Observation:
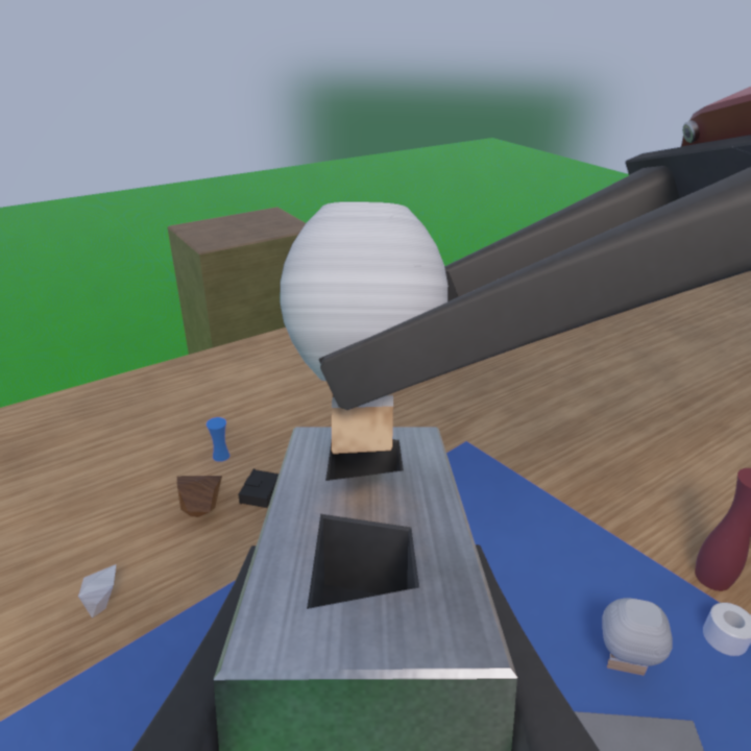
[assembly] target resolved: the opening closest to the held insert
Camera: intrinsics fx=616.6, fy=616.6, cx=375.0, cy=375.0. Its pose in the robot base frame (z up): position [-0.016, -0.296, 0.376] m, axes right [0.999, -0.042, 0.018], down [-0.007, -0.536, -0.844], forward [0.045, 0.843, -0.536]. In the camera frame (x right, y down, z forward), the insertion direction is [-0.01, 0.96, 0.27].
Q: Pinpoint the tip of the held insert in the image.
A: (361, 443)

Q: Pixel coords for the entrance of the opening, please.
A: (365, 454)

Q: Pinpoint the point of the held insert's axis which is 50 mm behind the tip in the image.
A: (364, 222)

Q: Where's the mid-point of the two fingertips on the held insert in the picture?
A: (334, 359)

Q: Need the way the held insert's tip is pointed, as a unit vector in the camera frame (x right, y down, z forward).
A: [-0.02, 1.00, 0.08]

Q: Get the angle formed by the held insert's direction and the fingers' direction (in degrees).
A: 66°

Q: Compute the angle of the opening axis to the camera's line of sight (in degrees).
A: 67°

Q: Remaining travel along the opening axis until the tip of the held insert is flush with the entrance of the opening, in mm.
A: 3.5 mm

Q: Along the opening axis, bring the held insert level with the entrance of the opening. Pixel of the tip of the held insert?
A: (361, 457)

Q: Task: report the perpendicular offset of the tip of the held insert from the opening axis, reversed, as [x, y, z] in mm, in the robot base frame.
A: [1.0, 1.6, -0.5]

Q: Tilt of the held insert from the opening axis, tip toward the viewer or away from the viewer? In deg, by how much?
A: Toward, 11°

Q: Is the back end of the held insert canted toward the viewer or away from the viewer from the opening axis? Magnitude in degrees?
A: Away, 11°

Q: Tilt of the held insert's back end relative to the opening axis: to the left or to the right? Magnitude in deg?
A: Right, 1°

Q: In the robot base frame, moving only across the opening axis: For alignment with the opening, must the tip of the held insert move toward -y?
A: No

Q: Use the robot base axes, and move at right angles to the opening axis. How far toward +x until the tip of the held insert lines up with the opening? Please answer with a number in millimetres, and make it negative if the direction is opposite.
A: 1.0
